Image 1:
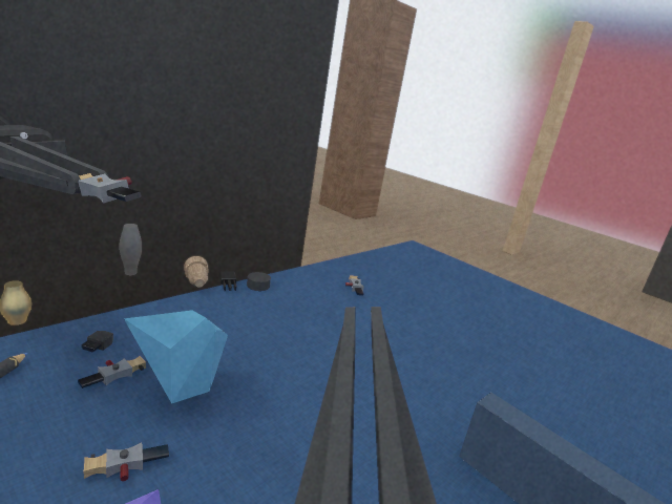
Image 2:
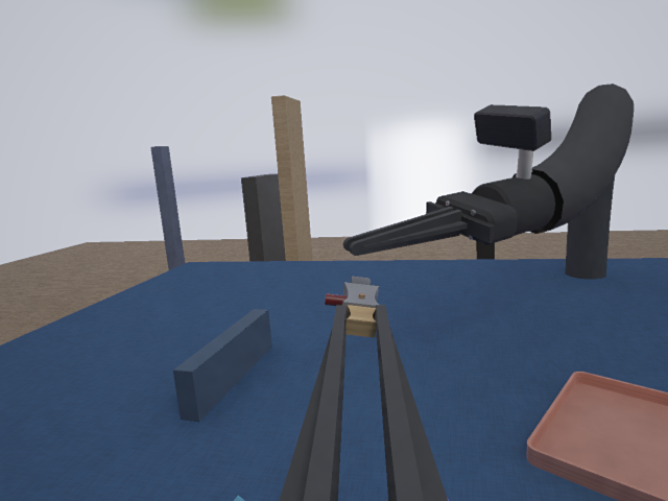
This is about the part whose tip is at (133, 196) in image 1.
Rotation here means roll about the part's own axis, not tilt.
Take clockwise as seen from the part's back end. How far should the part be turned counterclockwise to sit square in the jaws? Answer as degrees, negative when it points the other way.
7.6
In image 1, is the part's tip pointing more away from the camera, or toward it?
toward
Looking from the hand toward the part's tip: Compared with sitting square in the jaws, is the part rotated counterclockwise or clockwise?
clockwise
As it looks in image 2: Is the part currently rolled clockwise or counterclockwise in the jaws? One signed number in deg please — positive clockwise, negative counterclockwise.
7.6
